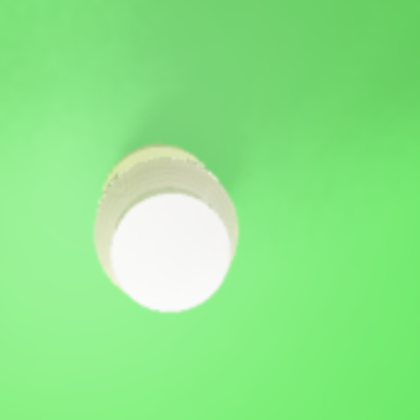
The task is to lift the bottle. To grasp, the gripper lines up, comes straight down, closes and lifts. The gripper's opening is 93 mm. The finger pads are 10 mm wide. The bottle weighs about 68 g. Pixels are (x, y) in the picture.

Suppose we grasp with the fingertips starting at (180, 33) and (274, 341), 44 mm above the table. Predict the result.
A finger catches its edge, and pushes it aside.
